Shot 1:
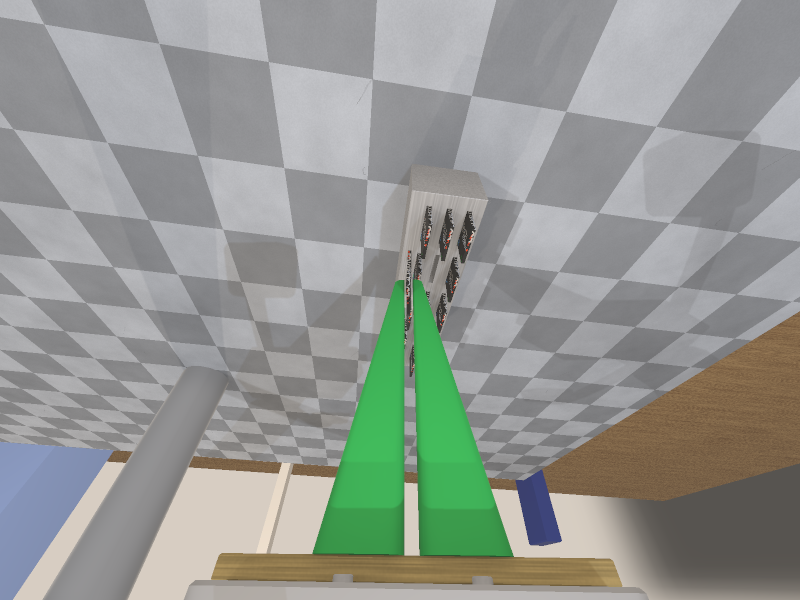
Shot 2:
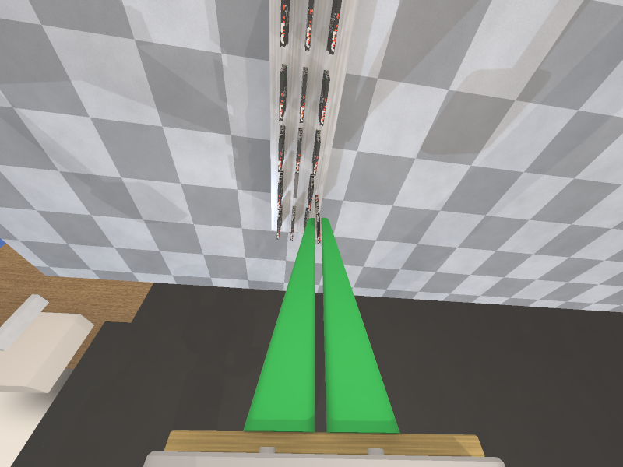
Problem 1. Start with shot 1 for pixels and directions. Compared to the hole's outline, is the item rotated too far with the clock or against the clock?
against
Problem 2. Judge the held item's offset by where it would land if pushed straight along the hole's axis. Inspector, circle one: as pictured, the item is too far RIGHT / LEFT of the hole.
Left
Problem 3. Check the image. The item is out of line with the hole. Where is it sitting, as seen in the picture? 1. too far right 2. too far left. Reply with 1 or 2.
2
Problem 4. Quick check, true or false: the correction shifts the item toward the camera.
False
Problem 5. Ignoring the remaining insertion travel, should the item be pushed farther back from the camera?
Yes.
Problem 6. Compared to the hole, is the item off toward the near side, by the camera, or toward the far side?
Toward the near side, 13.9 mm.
